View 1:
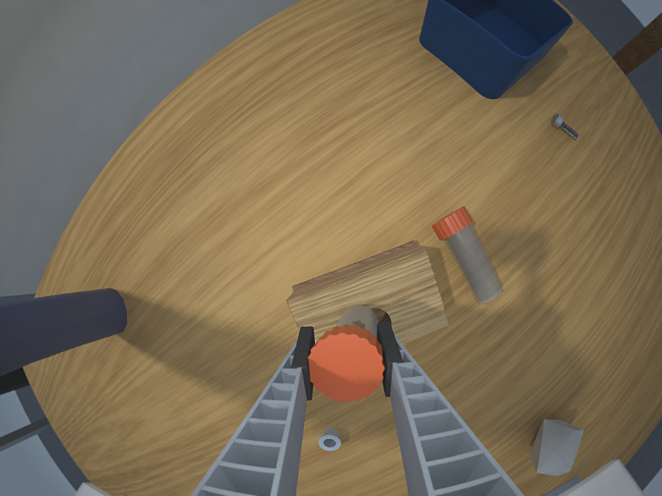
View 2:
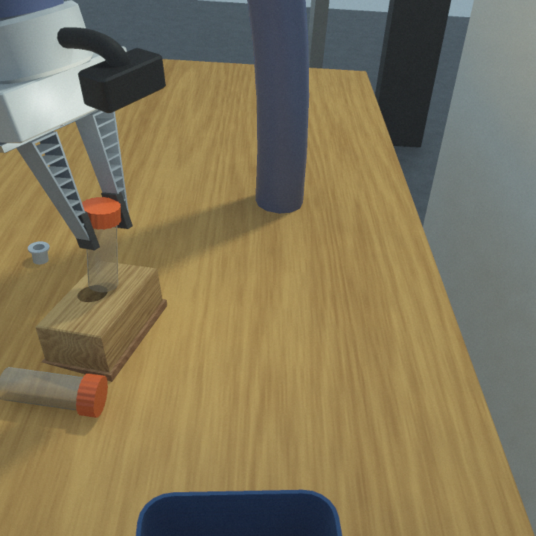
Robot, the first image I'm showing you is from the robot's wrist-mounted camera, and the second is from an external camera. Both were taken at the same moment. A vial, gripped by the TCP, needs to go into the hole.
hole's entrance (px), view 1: (373, 325)
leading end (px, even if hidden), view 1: (359, 323)
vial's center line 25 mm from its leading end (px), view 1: (355, 333)
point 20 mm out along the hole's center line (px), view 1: (376, 336)
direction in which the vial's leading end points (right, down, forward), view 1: [0.18, 0.02, 0.98]
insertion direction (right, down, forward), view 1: [0.06, -0.08, 1.00]
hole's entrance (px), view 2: (92, 293)
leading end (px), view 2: (103, 284)
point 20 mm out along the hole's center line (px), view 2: (88, 274)
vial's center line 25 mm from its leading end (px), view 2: (102, 260)
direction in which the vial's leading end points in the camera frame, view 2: [-0.10, 0.85, 0.52]
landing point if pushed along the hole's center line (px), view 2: (104, 289)
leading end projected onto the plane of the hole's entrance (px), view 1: (358, 320)
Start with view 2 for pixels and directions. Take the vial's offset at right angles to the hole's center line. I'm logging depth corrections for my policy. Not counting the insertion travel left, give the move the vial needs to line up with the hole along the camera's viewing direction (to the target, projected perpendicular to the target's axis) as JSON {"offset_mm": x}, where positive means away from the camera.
{"offset_mm": -2.5}
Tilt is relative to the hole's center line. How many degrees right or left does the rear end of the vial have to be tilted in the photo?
9° left.
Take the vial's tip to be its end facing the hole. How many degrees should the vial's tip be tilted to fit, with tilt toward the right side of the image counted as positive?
9°
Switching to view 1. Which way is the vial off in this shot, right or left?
It's off to the left.
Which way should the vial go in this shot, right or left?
It should go right.
